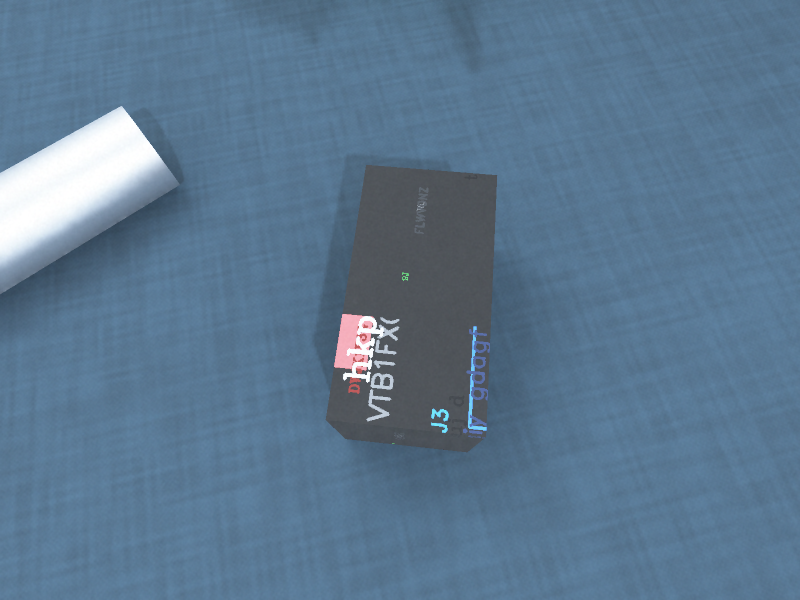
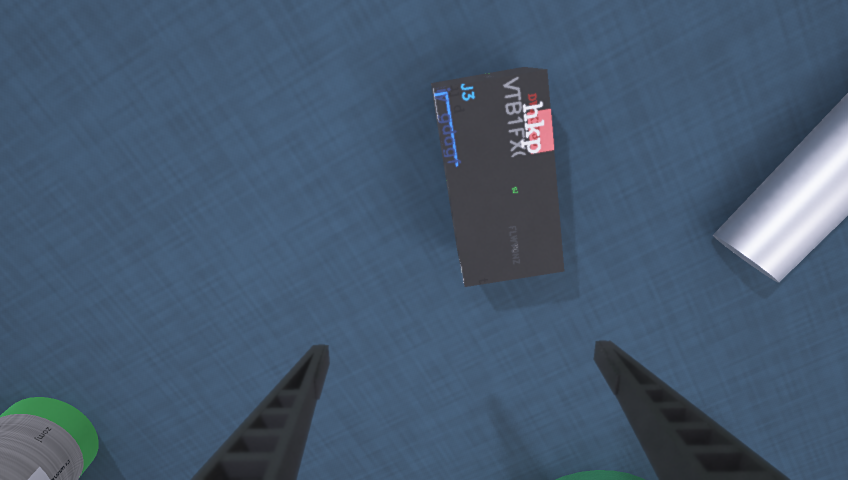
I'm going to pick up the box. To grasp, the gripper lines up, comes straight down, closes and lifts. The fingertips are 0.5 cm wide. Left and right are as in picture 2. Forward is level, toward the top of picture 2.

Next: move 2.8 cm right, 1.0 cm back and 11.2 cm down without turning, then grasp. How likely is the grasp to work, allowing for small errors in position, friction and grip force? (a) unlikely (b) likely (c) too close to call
b

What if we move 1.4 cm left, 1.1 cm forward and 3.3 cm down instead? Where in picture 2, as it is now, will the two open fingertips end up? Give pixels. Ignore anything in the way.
(297, 262) and (517, 259)

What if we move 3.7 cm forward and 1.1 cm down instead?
(327, 199) and (595, 195)
